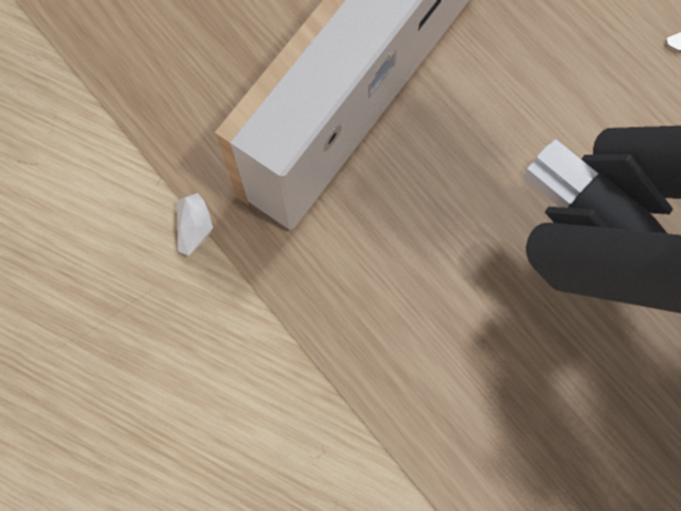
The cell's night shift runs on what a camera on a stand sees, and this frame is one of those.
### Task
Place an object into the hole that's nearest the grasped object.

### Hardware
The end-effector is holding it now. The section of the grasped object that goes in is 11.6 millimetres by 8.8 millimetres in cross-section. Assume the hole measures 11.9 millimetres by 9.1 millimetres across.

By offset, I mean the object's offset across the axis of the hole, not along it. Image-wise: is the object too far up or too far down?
Too far up
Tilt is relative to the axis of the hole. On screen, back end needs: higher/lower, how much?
Higher, 7°
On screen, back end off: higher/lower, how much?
Lower, 7°
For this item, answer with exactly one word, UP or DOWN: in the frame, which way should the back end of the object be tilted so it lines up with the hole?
UP
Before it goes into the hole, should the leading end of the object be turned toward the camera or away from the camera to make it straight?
toward
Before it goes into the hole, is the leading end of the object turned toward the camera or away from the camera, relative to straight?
away
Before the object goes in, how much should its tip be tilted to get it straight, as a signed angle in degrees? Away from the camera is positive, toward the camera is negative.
-4°
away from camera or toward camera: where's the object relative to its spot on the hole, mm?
toward camera, 6.0 mm
